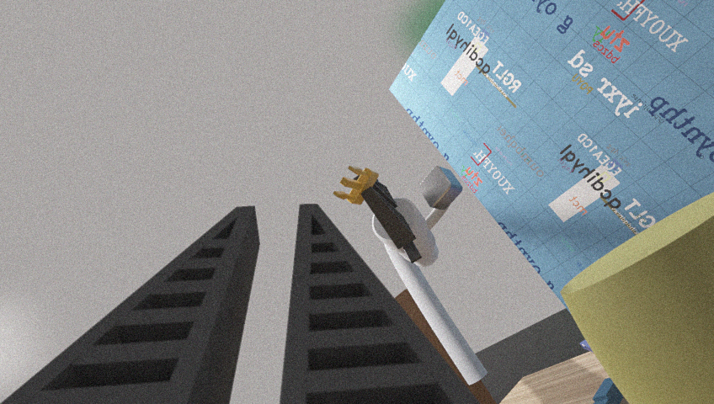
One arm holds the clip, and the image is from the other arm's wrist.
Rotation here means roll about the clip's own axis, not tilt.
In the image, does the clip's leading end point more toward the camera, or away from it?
Toward
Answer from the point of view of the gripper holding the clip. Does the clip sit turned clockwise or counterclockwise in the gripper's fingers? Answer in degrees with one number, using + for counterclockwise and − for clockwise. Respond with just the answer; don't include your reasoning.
-19.9
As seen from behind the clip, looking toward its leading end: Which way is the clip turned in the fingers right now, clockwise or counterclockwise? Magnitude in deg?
Clockwise, 19.9 degrees
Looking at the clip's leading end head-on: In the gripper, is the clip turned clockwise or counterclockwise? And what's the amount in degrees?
Counterclockwise, 19.9 degrees
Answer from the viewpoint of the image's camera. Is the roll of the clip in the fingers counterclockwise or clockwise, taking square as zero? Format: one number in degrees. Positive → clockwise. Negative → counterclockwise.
-19.9
